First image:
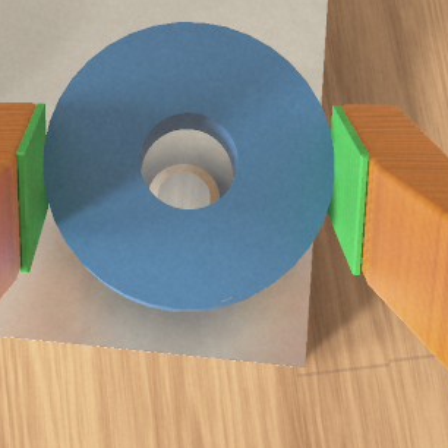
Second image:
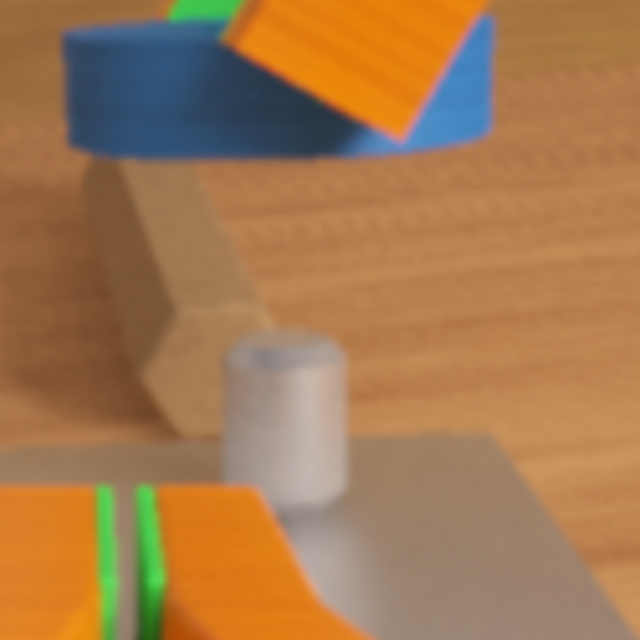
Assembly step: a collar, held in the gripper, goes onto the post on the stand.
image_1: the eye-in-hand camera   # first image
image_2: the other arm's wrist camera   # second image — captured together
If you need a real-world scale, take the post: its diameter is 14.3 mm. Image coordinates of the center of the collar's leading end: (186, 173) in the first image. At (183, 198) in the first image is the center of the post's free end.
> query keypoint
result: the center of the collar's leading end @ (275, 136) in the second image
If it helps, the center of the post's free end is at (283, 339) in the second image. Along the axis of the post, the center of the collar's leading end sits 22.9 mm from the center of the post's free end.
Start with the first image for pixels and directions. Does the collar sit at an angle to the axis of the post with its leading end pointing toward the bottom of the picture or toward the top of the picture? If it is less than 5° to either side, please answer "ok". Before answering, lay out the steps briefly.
Leading end at (186, 173)
10 mm back along its center line: (188, 162)
If it were straight, that would be at (188, 162)
The difference has a component of 0.0 px toward the bottom of the picture
At about 6.11 px/mm, that's 0.0 / 6.11 = 0.0 mm
Its tail end leans asin(0.0 / 10) = 0° that way
So: ok
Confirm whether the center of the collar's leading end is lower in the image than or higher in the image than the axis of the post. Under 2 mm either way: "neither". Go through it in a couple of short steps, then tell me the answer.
Leading end at (186, 173), post at (183, 198)
Gap along the axis ≈ 22.9 mm
Pushed straight on, it lands at (183, 194)
Its miss has a component of 3.4 px toward the top of the picture
Scale that way ≈ 5.13 px/mm
Offset = 3.4 / 5.13 = 0.7 mm
So: neither
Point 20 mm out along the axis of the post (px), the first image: (186, 180)
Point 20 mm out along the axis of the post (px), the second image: (281, 162)
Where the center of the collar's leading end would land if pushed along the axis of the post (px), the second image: (277, 339)
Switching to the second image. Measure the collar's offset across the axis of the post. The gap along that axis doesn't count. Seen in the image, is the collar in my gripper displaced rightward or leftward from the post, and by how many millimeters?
Leftward, 0.6 mm
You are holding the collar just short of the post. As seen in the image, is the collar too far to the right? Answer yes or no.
No
